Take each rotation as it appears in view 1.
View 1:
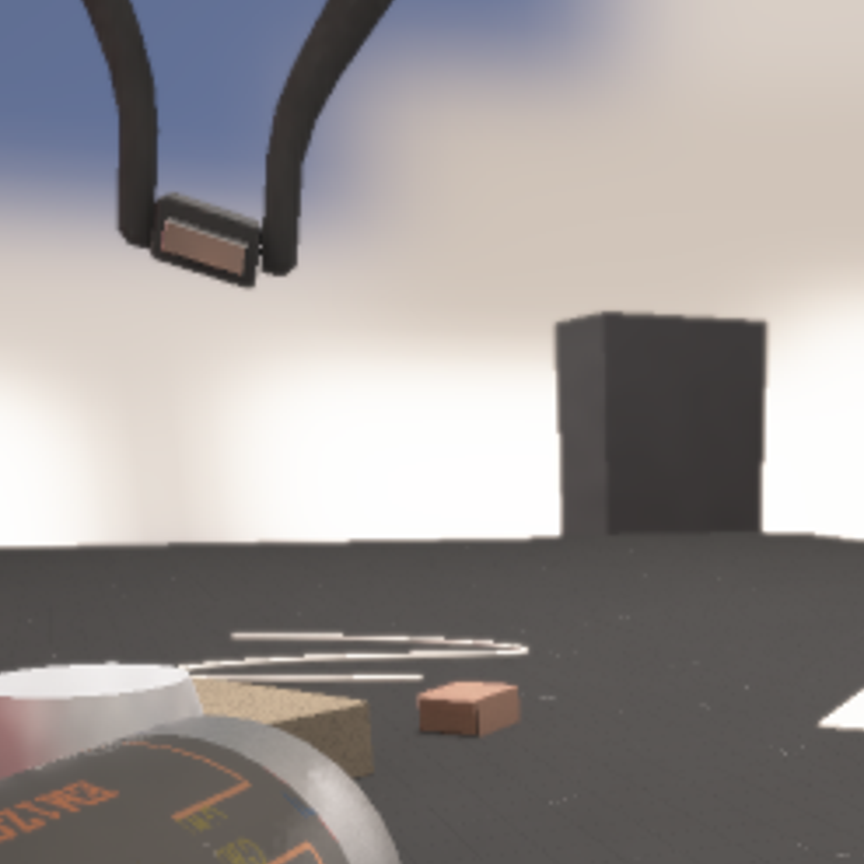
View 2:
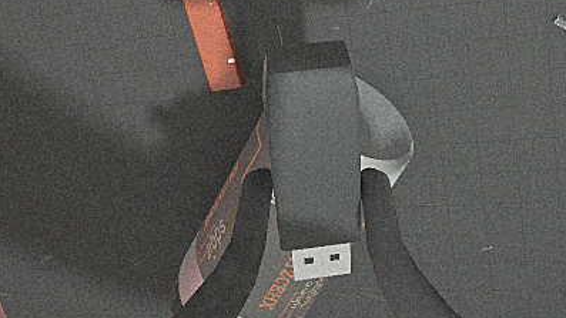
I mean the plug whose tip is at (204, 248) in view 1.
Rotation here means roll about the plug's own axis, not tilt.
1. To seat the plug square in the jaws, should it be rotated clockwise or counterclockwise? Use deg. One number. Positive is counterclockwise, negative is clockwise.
6.4
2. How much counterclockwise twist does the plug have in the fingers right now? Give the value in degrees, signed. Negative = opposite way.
-6.4
